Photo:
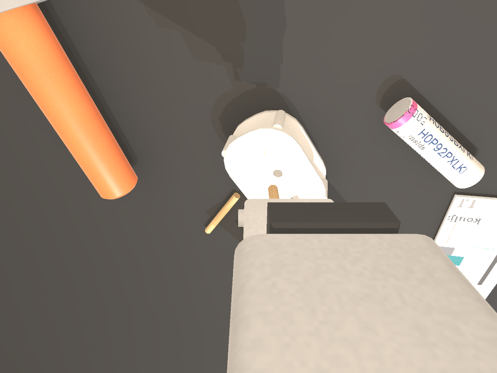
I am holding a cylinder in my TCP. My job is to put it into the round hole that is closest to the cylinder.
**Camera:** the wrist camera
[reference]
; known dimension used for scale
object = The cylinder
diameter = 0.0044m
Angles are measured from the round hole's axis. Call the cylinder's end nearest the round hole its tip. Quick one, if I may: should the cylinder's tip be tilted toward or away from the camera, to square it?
Toward

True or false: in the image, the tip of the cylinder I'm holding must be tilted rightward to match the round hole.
True

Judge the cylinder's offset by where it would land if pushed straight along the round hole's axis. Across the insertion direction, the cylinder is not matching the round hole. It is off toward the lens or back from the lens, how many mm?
Toward the lens, 1 mm.

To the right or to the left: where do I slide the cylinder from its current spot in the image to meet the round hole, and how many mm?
To the right, 1 mm

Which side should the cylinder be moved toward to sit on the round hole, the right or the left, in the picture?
right

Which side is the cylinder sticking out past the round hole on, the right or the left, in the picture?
left
